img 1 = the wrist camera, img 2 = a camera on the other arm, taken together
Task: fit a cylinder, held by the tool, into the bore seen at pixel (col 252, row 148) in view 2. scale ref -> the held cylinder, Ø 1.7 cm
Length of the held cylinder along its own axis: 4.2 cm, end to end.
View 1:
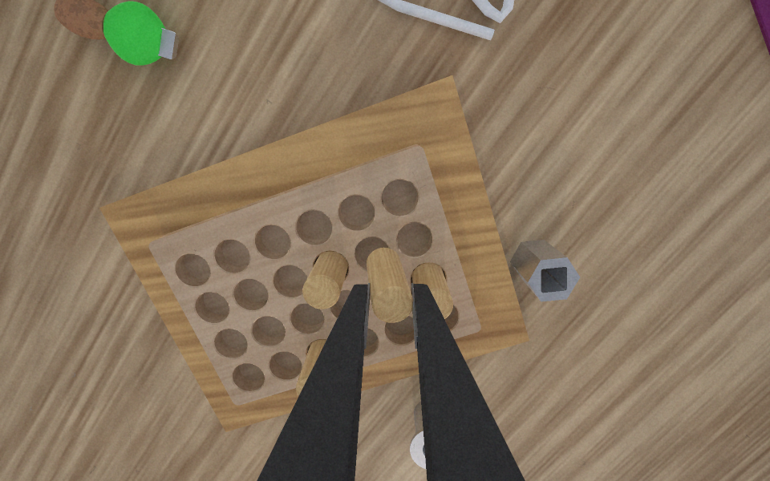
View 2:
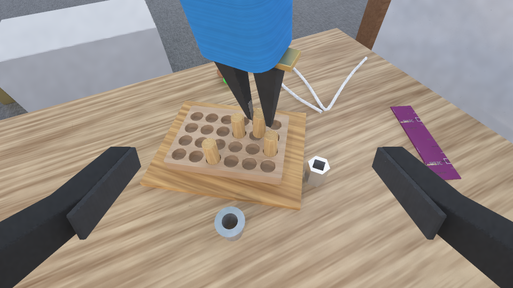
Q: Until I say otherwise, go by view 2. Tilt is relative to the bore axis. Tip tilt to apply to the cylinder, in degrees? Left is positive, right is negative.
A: -3°
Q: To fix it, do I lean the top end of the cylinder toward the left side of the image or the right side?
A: Left side
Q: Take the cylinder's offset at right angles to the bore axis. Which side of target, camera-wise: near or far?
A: Far.
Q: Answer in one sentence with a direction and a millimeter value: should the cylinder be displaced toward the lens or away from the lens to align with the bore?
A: It should be displaced 18.7 mm toward the lens.
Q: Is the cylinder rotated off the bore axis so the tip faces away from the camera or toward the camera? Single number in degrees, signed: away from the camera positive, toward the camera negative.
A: +8
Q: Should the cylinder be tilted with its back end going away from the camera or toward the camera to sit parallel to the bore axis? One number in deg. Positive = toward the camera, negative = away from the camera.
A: -8
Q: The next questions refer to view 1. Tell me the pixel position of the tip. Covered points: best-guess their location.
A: (383, 262)
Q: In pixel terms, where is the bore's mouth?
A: (387, 293)
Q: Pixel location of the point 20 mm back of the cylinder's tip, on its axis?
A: (387, 280)
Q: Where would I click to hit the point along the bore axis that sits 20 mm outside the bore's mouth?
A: (386, 310)
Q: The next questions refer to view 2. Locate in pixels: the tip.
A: (259, 133)
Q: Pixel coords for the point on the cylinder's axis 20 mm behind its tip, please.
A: (259, 124)
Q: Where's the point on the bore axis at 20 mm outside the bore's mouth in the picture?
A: (252, 138)
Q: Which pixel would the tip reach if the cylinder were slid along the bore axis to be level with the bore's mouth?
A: (259, 137)
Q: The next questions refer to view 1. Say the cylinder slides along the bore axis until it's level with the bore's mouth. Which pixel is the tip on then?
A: (383, 256)
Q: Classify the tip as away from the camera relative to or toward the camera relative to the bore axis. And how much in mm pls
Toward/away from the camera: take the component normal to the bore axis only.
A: 20.6 mm toward
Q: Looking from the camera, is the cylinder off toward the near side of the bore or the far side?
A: Near side
